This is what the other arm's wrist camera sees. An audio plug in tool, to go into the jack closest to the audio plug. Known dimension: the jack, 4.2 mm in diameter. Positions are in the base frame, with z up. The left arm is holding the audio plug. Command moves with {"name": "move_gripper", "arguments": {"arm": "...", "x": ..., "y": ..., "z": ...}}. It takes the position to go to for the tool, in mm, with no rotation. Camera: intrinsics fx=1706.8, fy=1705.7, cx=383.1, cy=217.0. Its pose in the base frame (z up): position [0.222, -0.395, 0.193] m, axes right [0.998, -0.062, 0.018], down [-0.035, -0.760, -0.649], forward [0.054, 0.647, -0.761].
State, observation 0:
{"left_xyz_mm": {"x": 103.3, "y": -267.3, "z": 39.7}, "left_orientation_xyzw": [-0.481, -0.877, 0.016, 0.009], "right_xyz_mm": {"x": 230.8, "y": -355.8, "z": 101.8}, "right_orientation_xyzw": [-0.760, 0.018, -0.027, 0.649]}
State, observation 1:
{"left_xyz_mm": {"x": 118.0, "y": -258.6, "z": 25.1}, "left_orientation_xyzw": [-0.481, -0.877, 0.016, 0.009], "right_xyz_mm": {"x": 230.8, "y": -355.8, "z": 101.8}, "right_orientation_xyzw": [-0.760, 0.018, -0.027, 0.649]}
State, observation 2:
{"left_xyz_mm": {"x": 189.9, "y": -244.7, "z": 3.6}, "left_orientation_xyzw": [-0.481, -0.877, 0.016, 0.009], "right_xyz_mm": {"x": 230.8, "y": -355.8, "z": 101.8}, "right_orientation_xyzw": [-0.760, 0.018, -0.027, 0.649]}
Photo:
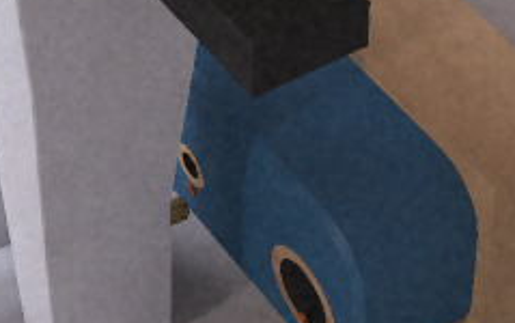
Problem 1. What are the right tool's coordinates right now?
{"x": 230.8, "y": -355.8, "z": 101.8}
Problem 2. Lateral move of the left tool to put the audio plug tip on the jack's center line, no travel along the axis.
{"name": "move_gripper", "arguments": {"arm": "left", "x": 188.5, "y": -242.6, "z": 8.2}}
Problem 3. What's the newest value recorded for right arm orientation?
[-0.760, 0.018, -0.027, 0.649]
